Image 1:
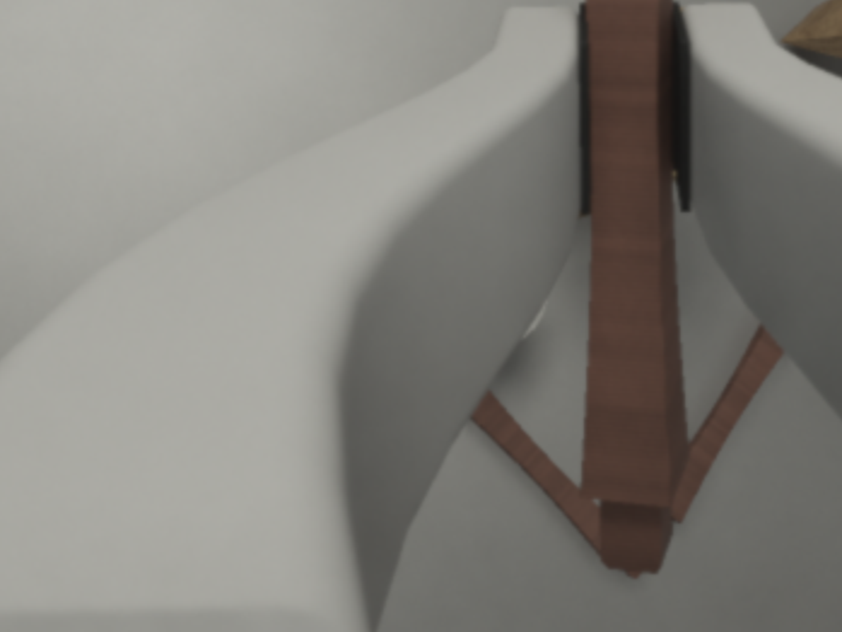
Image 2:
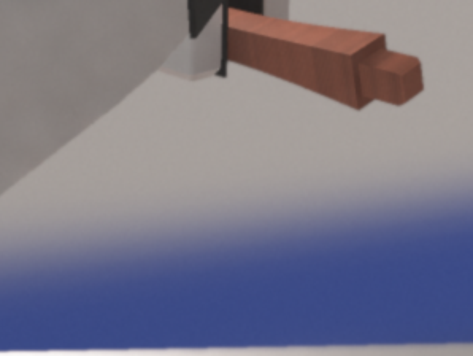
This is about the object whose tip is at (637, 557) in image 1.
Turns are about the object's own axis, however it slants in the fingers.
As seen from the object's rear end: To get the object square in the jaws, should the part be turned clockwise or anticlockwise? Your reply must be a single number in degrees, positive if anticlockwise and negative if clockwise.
14
